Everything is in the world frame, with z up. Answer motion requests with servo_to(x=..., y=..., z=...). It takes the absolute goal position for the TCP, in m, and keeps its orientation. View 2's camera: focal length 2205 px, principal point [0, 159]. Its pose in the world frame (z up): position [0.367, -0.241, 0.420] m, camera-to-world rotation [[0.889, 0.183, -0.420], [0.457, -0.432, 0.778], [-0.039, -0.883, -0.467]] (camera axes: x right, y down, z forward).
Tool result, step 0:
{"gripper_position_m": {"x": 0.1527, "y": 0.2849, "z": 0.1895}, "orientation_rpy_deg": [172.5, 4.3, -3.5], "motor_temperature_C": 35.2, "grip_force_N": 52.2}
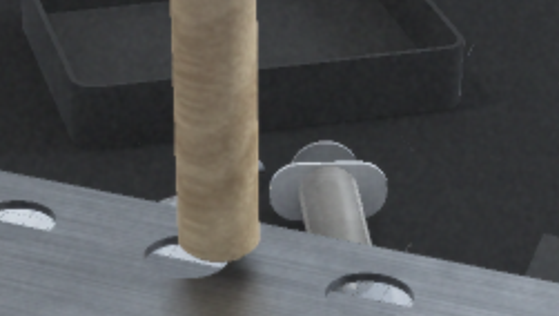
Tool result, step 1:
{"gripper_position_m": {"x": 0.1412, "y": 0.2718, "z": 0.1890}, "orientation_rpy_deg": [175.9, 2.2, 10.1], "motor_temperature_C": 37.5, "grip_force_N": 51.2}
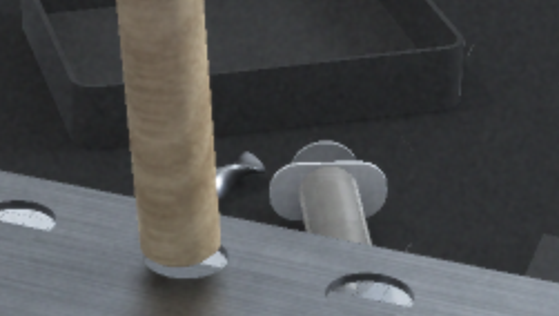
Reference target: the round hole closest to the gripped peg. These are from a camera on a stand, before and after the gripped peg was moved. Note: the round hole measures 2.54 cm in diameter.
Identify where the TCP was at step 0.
{"x": 0.1527, "y": 0.2849, "z": 0.1895}

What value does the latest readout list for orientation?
[175.9, 2.2, 10.1]
